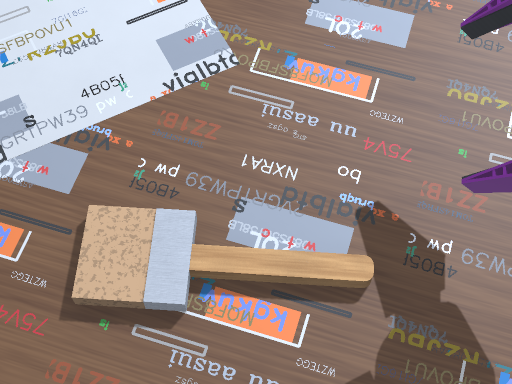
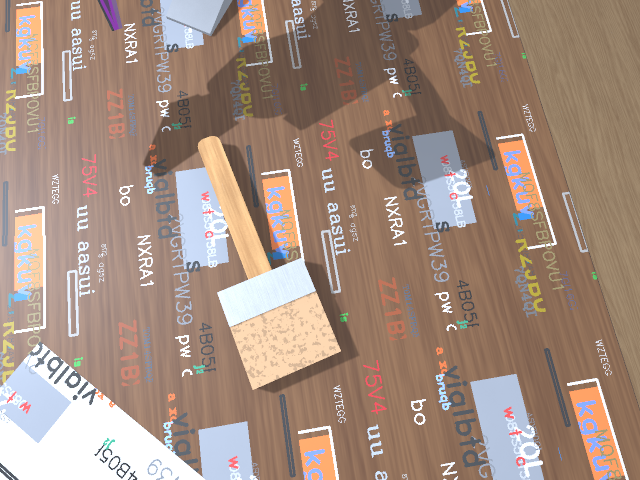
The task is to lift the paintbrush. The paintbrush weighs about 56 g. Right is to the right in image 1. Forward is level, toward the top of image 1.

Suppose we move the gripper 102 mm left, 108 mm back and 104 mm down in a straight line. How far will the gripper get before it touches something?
About 151 mm
